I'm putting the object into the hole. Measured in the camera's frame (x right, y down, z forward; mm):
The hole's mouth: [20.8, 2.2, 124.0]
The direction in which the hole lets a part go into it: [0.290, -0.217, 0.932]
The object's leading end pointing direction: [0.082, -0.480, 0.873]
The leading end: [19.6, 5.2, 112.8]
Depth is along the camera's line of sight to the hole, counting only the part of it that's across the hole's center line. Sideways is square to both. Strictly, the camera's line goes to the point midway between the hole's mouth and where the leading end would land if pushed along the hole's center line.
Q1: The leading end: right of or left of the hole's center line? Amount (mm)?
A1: 2 mm right
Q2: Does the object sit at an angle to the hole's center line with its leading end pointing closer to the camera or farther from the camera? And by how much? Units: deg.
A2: 10 deg closer
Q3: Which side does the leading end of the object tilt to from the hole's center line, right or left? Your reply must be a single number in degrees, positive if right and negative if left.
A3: -17
